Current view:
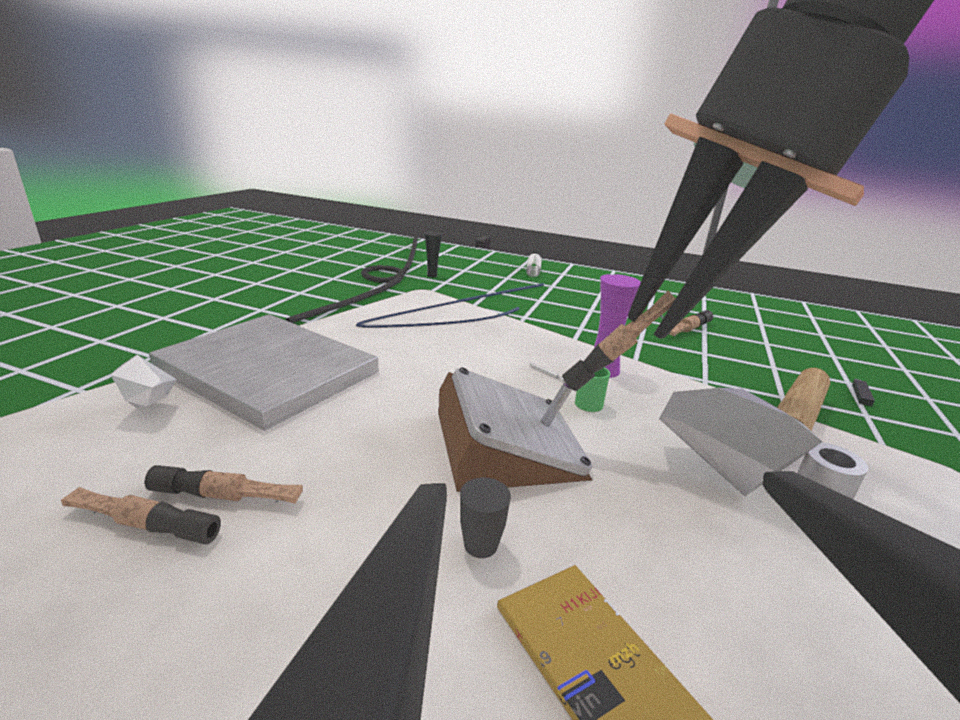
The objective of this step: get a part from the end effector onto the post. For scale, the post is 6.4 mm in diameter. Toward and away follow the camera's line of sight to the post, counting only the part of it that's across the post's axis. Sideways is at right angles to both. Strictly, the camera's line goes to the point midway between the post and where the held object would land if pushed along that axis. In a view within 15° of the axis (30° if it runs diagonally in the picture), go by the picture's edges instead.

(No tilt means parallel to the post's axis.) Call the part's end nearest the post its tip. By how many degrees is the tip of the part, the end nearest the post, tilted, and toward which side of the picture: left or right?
17.6° to the left
